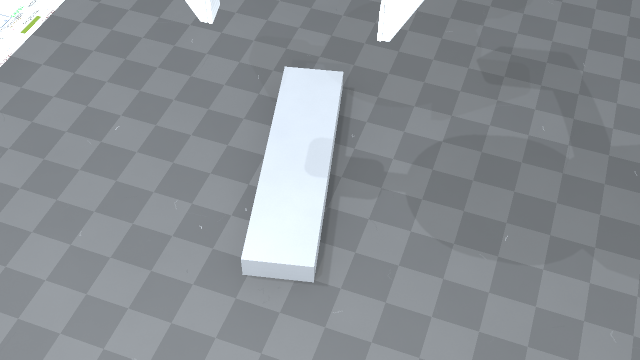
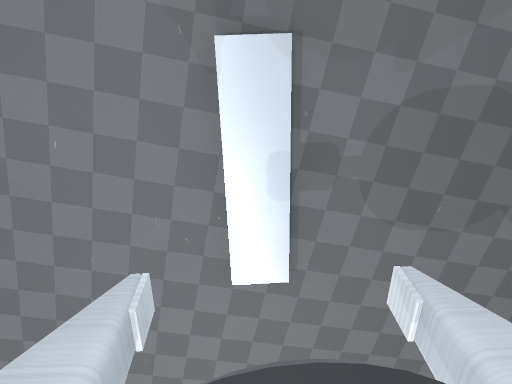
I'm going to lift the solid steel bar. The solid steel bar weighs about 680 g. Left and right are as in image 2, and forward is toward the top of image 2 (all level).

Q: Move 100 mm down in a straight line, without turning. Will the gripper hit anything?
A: No
